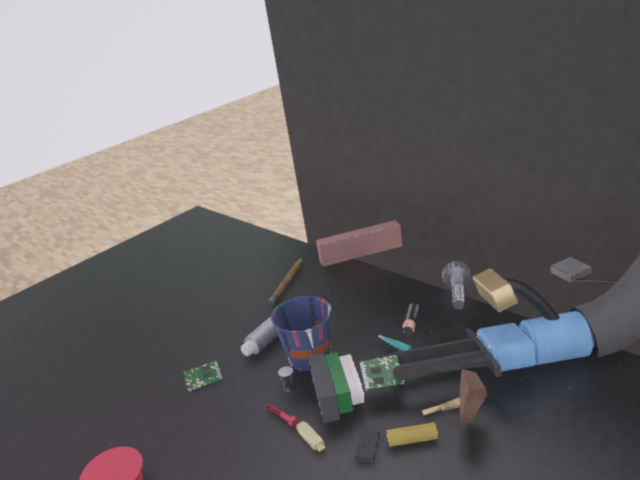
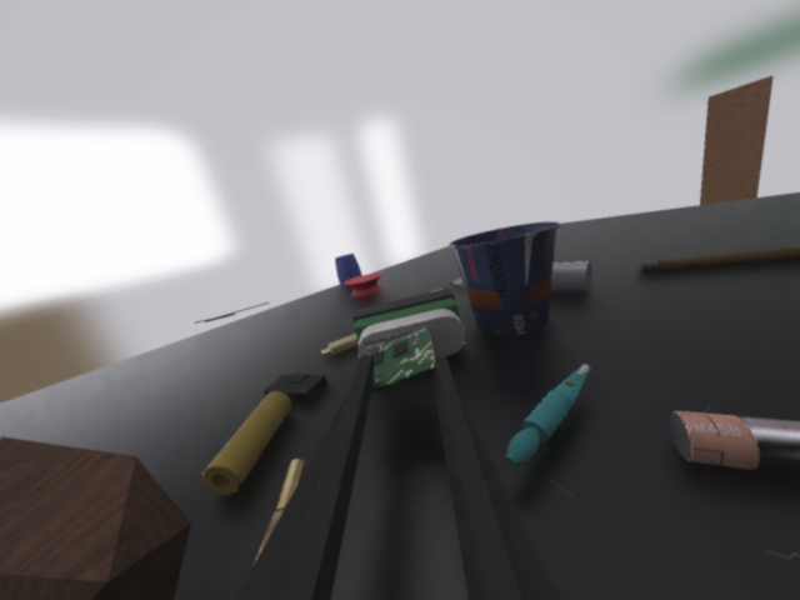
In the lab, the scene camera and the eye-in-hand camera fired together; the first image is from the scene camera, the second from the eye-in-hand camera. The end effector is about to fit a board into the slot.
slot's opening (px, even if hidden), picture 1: (358, 377)
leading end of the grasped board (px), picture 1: (362, 375)
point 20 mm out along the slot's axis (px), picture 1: (375, 373)
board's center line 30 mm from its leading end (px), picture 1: (389, 371)
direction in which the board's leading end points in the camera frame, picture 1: [-0.99, 0.17, -0.02]
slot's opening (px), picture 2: (397, 338)
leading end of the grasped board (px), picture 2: (397, 339)
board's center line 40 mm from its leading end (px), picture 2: (395, 379)
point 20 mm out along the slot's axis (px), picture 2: (399, 353)
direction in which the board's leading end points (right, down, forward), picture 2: [0.02, -0.29, 0.96]
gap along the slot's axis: 5.2 mm
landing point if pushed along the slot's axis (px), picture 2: (397, 336)
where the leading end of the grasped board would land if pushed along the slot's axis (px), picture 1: (357, 376)

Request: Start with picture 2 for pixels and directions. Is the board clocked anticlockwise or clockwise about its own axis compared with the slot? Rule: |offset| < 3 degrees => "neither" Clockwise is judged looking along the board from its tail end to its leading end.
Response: anticlockwise

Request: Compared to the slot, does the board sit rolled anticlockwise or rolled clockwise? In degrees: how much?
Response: anticlockwise, 11.4 degrees

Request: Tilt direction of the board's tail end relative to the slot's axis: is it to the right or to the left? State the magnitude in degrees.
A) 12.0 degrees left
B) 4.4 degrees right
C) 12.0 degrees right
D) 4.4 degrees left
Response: D

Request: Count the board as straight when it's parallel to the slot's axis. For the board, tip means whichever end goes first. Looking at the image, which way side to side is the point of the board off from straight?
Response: Right

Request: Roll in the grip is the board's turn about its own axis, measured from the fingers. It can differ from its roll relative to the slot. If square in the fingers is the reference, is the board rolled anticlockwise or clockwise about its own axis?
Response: anticlockwise
